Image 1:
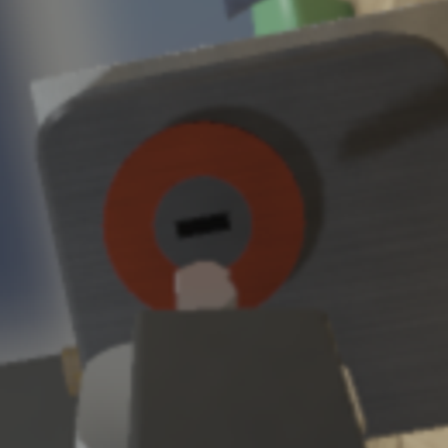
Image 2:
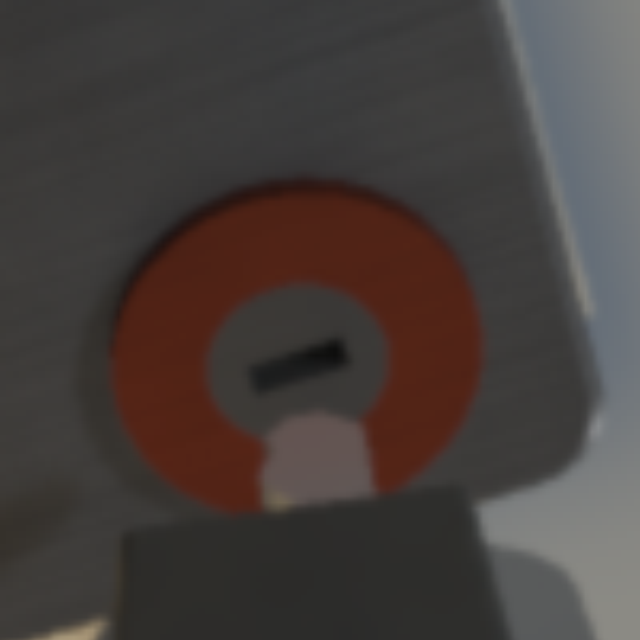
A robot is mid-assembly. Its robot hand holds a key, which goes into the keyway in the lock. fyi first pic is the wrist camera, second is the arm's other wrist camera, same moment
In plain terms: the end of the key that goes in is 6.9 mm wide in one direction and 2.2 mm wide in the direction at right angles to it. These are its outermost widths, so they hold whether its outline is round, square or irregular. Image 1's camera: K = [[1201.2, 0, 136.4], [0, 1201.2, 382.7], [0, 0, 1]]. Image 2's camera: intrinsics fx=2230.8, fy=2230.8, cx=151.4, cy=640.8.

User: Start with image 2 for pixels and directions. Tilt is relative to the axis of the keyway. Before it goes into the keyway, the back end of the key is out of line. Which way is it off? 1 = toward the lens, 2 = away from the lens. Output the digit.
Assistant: 1

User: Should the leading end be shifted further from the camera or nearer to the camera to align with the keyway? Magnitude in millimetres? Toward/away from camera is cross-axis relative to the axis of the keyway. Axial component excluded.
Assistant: Further, 3.2 mm

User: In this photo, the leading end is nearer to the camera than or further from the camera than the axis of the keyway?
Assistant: Nearer

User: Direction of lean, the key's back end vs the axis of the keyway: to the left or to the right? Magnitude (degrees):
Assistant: Left, 1 degree

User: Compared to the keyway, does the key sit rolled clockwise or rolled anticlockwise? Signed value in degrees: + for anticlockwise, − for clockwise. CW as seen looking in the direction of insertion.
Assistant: -11

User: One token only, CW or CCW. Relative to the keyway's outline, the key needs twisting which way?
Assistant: CCW
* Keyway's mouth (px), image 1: (202, 225)
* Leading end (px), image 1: (204, 271)
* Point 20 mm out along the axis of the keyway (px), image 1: (202, 254)
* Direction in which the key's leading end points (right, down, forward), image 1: [0.02, -0.46, 0.89]
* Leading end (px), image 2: (308, 430)
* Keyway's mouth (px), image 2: (297, 366)
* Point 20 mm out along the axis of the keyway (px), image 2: (327, 523)
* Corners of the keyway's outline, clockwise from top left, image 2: (244, 367), (341, 335), (351, 364), (255, 396)
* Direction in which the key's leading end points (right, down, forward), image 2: [0.02, -0.46, 0.89]
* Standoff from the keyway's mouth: 13.8 mm
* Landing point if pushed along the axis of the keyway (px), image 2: (288, 327)
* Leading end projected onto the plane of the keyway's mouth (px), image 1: (204, 249)

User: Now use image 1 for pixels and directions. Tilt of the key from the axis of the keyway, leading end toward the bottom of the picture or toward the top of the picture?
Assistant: Up

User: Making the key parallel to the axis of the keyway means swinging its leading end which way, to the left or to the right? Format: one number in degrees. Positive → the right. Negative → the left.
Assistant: +2
